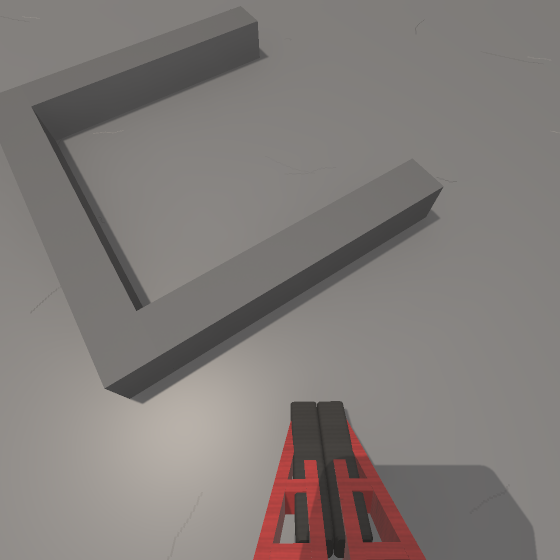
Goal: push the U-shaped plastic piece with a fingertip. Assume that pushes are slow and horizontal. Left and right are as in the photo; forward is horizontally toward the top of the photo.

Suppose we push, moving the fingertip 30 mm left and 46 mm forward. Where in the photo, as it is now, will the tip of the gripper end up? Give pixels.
[225, 274]

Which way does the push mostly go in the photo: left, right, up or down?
up

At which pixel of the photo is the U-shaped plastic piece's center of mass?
[161, 173]

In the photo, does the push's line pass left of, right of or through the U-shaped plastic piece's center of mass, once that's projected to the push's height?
Through it

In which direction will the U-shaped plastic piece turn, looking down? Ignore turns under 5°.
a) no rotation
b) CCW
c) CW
a

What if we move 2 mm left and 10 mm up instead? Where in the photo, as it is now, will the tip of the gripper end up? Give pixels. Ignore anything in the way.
[310, 405]

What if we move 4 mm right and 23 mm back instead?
[336, 501]
